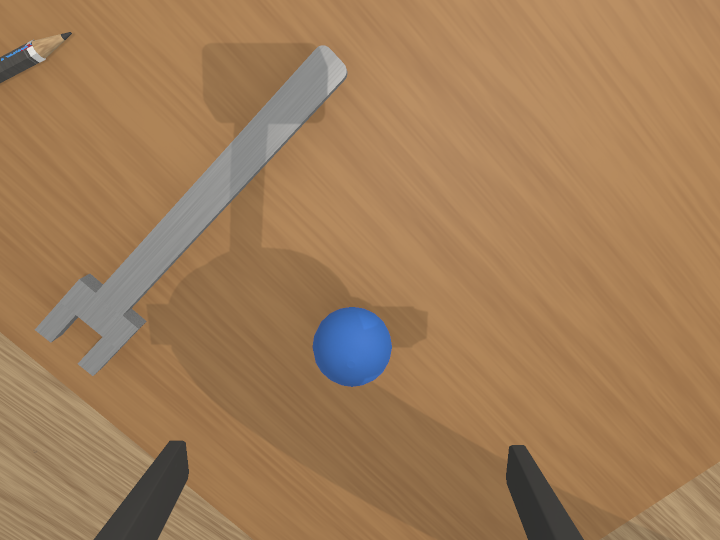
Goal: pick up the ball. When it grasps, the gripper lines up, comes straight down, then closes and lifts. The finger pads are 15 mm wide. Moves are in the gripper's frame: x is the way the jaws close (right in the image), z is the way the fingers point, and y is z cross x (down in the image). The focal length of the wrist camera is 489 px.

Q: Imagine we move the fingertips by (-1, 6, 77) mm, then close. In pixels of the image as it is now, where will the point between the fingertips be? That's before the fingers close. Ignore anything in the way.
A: (350, 366)

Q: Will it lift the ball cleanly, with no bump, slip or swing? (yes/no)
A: no

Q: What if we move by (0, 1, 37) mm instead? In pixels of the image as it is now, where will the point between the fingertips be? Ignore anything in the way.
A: (350, 403)

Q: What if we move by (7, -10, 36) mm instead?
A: (368, 379)

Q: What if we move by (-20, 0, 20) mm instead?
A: (294, 424)

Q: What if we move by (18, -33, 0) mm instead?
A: (403, 370)

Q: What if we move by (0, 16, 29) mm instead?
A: (349, 445)

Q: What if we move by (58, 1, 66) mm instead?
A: (478, 370)
